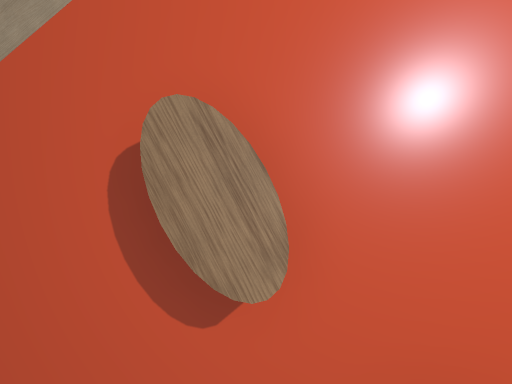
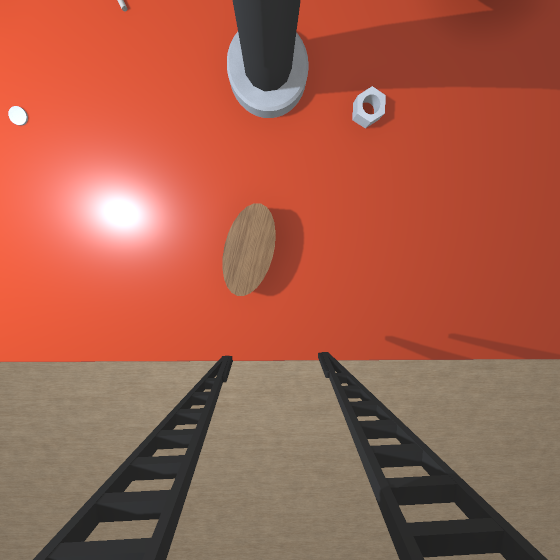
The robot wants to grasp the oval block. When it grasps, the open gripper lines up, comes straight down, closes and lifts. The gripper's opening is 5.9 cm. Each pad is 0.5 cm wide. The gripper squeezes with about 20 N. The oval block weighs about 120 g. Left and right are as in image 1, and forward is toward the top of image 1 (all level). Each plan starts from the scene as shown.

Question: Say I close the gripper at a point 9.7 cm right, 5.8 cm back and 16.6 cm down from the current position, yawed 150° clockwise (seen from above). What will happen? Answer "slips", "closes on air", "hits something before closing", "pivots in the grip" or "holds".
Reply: slips

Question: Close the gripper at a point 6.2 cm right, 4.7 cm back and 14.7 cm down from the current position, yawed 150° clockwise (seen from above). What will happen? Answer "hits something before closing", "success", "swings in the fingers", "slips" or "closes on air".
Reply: hits something before closing

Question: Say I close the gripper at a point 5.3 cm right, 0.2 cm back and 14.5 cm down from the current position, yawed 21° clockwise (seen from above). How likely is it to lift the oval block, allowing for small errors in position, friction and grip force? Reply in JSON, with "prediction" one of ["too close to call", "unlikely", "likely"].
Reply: {"prediction": "likely"}
